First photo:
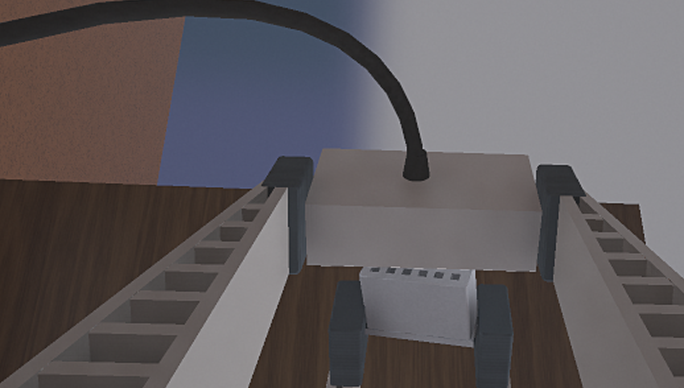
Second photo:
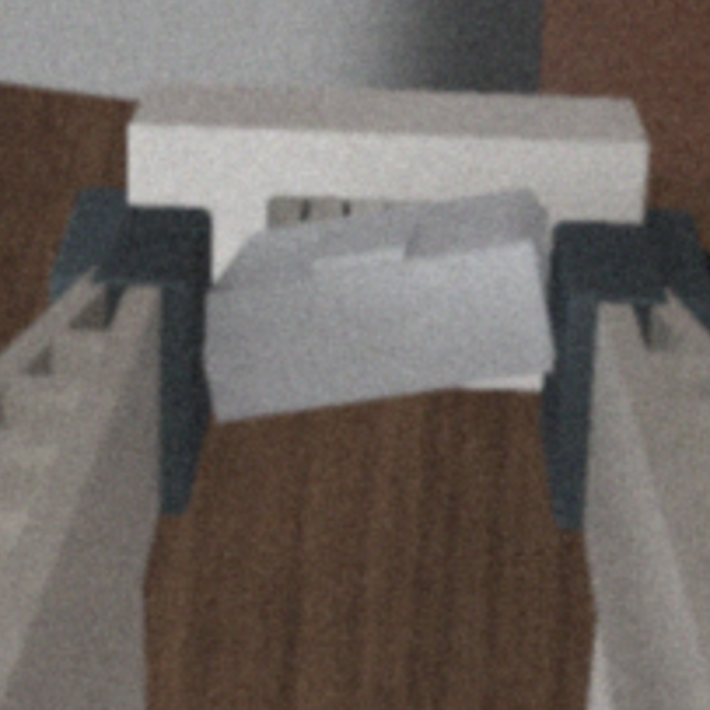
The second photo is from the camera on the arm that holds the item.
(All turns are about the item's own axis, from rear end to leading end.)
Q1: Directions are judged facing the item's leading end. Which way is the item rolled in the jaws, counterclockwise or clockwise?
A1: clockwise

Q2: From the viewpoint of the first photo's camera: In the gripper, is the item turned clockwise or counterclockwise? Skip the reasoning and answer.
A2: clockwise

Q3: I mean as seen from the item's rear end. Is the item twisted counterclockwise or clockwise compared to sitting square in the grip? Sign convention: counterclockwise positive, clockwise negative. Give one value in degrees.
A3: 14
